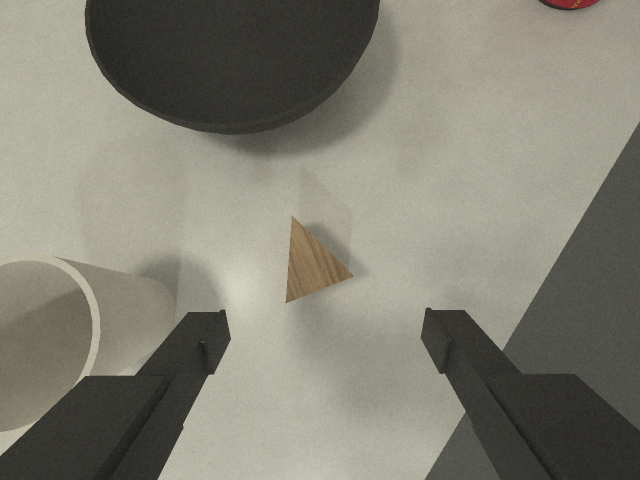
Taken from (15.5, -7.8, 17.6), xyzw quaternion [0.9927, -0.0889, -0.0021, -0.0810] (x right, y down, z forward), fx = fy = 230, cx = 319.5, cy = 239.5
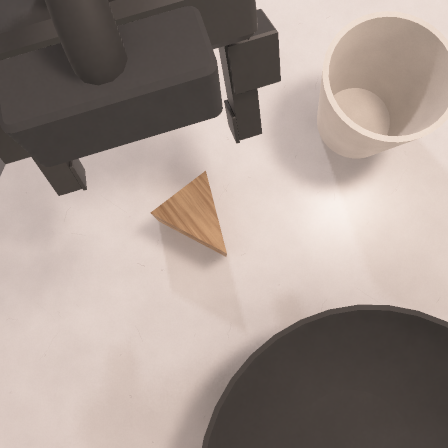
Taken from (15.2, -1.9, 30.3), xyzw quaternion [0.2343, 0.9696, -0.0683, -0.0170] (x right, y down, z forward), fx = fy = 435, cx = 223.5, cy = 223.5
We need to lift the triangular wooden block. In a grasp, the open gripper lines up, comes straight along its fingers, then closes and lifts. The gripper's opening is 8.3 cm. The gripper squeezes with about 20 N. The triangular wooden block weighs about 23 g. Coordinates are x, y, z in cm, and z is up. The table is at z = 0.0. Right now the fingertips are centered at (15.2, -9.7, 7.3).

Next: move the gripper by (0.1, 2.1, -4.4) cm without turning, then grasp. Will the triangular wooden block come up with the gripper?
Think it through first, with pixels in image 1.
Open fingertips: (254, 275) and (385, 274)
Their height above the table: 2.9 cm
Way in: clear.
The fingers overlap it by 1.3 cm from their tips.
Width at the pads: 4.0 cm
Once gripped, the pads press on it head-on.
Weight: about 23 g
Center of mass: (311, 265)
The pads can hold that.
Answer: Yes
